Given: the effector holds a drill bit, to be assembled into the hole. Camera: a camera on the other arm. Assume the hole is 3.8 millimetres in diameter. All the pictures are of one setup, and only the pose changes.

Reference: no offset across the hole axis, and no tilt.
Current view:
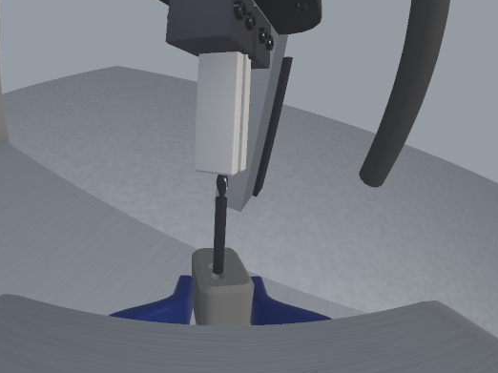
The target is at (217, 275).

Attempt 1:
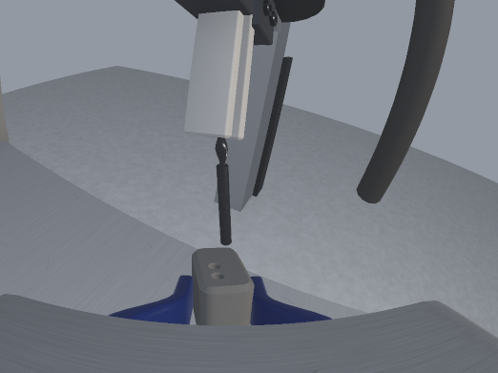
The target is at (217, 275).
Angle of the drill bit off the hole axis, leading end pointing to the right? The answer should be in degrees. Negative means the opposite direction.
5.2

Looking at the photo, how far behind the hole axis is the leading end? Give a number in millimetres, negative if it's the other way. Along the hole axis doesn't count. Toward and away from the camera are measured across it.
1

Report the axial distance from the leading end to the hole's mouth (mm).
12 mm

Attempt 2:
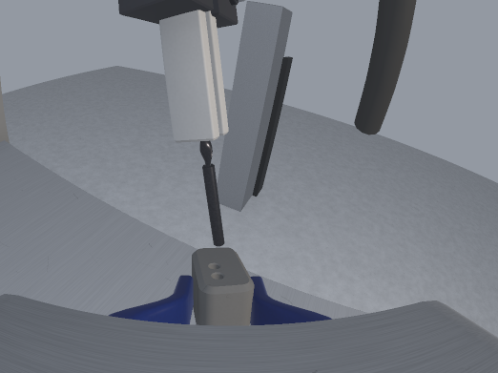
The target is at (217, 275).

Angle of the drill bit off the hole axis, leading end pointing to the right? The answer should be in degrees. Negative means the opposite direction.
9.2

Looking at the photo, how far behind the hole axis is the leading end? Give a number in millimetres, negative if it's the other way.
0

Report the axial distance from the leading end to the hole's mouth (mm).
12 mm

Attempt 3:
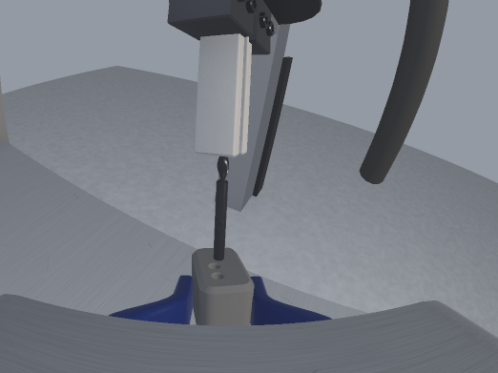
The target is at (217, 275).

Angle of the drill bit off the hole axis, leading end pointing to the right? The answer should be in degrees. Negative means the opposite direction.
0.0

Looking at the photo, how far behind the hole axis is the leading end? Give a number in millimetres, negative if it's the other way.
0

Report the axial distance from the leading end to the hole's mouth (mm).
7 mm

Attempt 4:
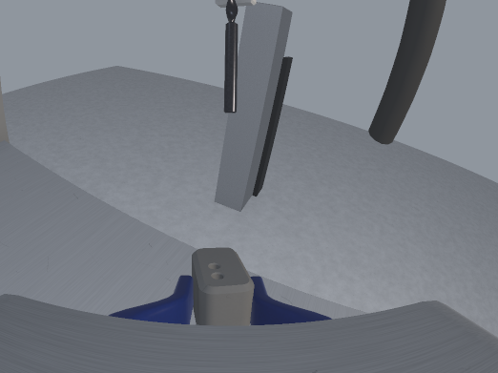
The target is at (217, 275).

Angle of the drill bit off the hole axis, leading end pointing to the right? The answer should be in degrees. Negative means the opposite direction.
1.8

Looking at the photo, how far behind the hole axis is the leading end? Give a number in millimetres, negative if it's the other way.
-4

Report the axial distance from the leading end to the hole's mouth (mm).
53 mm

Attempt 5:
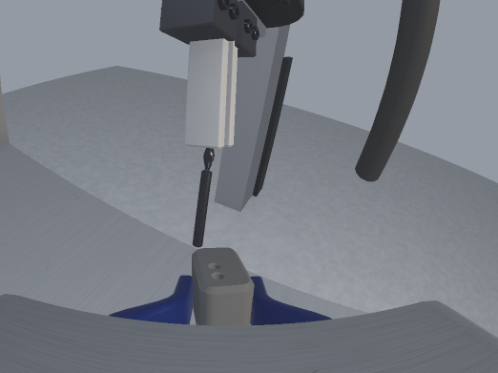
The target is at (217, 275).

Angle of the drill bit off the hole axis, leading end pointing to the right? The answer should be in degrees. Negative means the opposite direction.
-5.4

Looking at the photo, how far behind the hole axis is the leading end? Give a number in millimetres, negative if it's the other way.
7

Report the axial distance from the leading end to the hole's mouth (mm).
8 mm

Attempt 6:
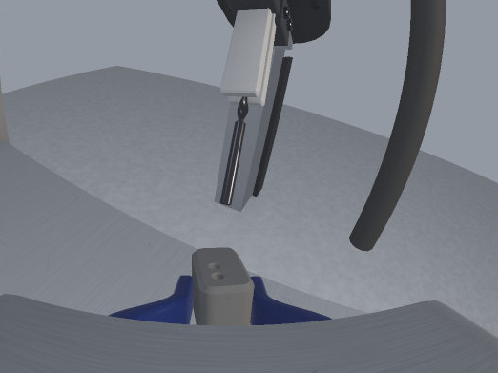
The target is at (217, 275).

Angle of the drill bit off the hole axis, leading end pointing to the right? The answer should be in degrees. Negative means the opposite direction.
-7.8

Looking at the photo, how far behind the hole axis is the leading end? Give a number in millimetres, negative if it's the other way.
-1

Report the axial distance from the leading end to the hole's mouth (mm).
26 mm

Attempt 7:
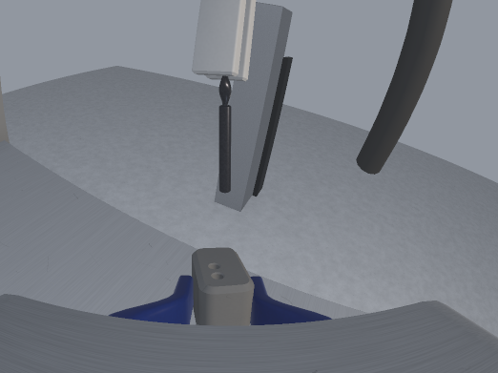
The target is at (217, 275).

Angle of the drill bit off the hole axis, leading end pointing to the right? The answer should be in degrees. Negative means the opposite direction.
2.6

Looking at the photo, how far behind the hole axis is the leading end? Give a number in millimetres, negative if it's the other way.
2

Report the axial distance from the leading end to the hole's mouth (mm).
29 mm
